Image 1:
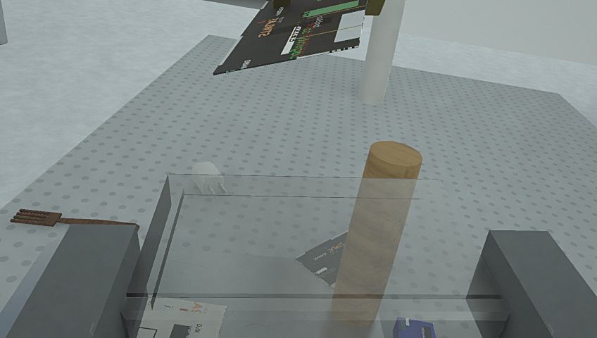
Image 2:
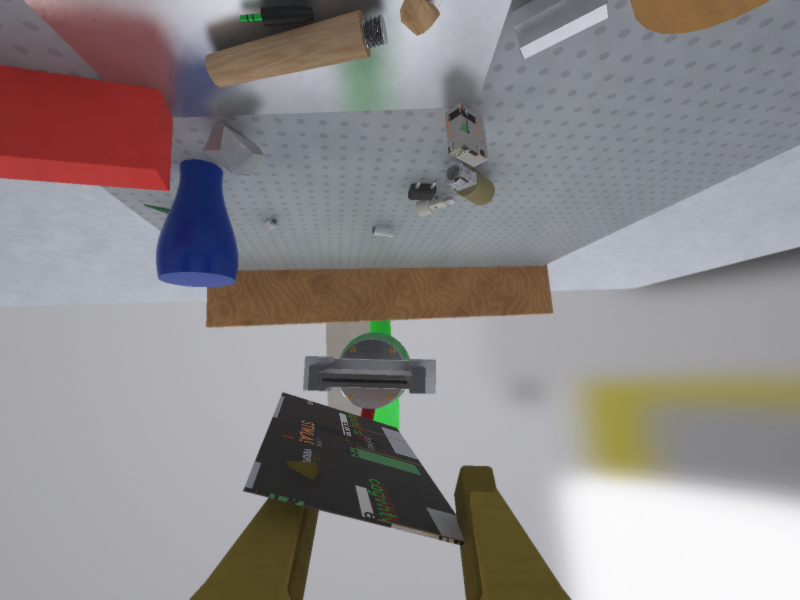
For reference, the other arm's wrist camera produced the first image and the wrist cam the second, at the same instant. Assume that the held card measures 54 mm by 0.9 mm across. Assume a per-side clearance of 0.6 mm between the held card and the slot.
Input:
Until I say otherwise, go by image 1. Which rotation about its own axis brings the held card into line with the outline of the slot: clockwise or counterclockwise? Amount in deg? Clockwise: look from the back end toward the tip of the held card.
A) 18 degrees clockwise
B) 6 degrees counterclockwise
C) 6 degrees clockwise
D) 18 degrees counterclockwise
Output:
D

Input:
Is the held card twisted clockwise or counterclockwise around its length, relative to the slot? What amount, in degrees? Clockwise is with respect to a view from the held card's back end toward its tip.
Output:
clockwise, 18 degrees

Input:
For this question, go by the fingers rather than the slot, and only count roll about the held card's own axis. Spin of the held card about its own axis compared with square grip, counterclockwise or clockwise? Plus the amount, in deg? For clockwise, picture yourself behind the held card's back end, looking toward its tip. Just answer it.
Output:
clockwise, 19 degrees

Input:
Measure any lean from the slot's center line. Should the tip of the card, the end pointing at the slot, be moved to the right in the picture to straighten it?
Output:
Yes

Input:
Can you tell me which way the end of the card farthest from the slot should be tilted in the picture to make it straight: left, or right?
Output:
Left

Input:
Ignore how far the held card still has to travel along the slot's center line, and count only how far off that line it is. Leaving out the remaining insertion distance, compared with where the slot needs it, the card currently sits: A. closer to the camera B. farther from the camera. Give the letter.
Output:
A

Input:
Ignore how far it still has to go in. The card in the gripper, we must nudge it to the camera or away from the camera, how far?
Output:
Away from the camera, 7 mm.

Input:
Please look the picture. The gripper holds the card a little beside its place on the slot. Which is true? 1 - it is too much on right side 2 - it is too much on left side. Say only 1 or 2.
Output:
2

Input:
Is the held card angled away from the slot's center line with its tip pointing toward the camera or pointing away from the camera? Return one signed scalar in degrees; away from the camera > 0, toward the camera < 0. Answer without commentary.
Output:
4

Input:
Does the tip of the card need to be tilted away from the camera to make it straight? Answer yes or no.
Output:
no
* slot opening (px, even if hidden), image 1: (305, 191)
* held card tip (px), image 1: (282, 61)
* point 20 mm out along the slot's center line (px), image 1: (301, 148)
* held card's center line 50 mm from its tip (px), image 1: (305, 14)
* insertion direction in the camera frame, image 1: [0.04, 0.53, -0.84]
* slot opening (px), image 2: (364, 381)
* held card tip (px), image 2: (341, 411)
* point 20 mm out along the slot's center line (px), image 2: (361, 384)
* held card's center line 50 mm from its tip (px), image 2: (352, 455)
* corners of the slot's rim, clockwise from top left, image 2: (321, 378), (407, 380), (407, 383), (321, 381)
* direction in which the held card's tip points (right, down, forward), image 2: [-0.23, 0.03, 0.97]
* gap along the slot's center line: 70 mm
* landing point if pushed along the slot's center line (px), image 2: (356, 390)
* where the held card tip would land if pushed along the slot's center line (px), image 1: (286, 167)

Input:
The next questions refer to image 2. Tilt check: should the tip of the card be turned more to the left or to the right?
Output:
right

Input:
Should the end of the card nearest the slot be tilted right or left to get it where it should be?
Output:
right
